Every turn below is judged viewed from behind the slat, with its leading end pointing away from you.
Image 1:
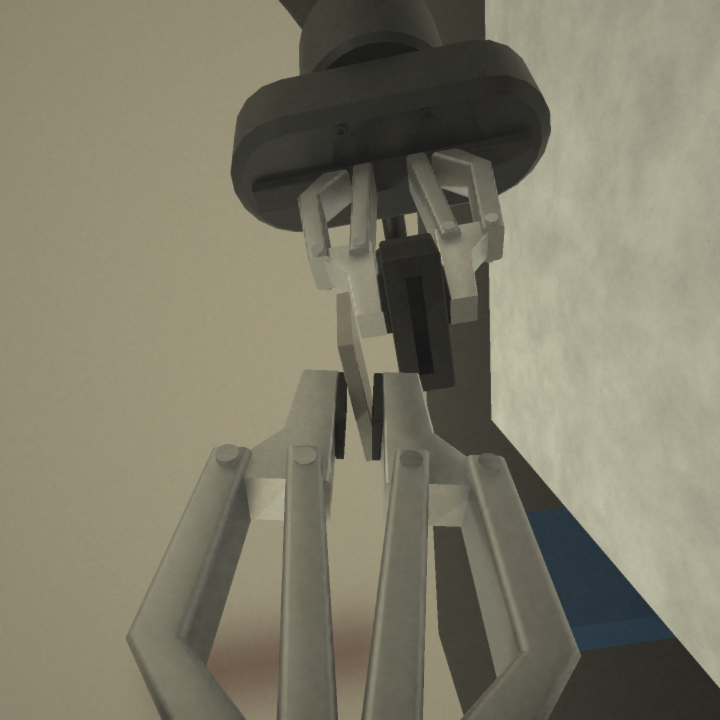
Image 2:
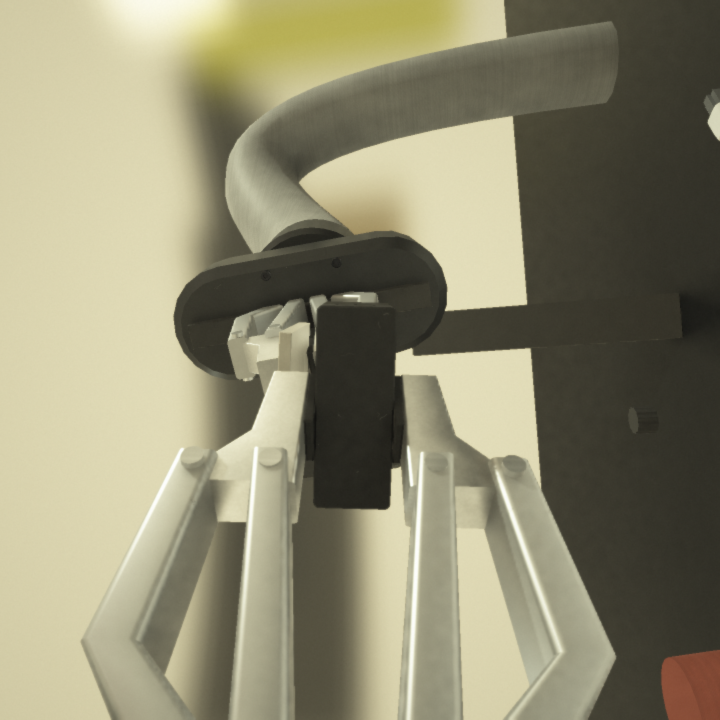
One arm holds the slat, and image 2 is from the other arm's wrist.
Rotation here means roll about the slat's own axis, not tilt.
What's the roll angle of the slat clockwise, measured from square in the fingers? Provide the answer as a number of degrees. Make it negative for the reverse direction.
-13
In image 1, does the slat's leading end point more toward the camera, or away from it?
away
